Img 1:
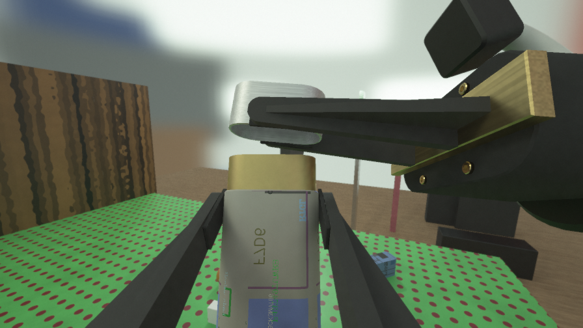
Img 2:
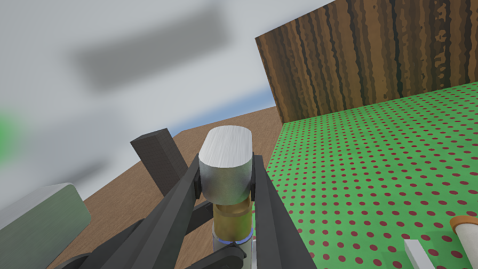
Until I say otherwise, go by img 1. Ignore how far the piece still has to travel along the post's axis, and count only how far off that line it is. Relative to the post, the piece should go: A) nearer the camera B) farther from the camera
B

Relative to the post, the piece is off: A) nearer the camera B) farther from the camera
A

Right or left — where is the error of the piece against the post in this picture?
Right

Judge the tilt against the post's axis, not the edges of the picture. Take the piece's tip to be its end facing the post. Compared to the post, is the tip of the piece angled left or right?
Left.

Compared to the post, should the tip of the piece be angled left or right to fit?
Right.
